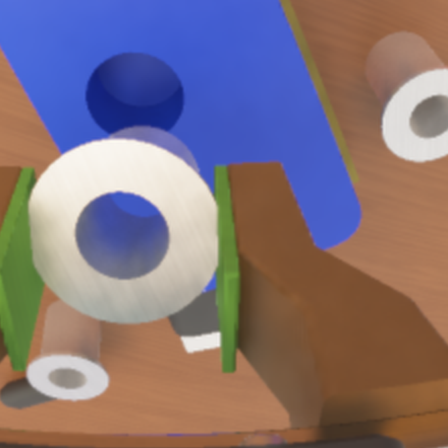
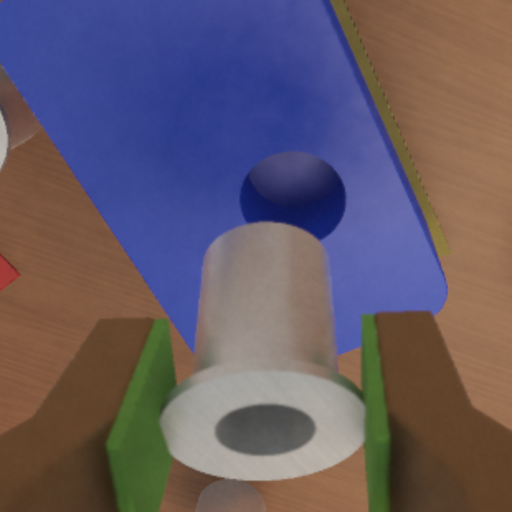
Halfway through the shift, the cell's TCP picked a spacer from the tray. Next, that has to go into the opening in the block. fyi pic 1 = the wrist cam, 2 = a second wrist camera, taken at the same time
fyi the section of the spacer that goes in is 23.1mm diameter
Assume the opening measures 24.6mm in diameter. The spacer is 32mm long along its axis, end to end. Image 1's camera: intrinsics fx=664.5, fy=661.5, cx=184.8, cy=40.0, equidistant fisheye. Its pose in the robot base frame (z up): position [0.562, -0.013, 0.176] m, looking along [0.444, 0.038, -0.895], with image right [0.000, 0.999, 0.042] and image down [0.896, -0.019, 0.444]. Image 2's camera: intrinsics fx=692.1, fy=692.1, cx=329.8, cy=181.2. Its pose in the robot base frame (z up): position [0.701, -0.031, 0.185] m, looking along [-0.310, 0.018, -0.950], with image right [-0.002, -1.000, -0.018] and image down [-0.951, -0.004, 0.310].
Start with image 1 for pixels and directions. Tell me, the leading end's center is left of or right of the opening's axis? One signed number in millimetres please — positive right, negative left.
5
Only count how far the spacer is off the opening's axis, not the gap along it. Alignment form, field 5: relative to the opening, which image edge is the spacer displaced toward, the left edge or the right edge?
Right edge
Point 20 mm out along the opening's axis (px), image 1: (127, 136)
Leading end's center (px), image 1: (143, 181)
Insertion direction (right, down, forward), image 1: [0.01, -0.34, 0.94]
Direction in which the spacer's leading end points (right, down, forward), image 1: [0.04, -0.06, 1.00]
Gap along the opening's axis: 34 mm
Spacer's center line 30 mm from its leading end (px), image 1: (123, 231)
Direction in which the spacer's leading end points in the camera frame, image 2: [-0.06, -0.66, 0.75]
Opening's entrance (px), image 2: (293, 200)
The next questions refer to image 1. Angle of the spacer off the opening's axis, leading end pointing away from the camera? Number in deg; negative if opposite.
16
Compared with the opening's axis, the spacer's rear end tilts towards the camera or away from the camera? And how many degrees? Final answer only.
Towards, 16°
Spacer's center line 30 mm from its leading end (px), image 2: (265, 416)
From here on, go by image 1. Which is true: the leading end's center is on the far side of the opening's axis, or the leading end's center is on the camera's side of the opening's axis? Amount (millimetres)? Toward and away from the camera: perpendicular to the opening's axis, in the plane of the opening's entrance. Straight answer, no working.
Far side, 2 mm
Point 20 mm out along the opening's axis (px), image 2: (291, 244)
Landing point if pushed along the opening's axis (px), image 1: (152, 109)
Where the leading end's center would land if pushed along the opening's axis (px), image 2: (274, 188)
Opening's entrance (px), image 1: (134, 98)
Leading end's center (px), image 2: (266, 267)
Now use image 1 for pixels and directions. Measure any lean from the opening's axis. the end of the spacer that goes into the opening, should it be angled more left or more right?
left
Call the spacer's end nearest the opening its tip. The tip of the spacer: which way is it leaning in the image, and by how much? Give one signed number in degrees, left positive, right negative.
-5°
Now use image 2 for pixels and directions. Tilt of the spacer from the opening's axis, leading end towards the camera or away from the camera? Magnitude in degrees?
Towards, 16°
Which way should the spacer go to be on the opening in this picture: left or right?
right
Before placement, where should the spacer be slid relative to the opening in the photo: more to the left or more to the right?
It should be slid more to the right.
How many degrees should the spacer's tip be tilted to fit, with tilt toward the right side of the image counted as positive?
3°
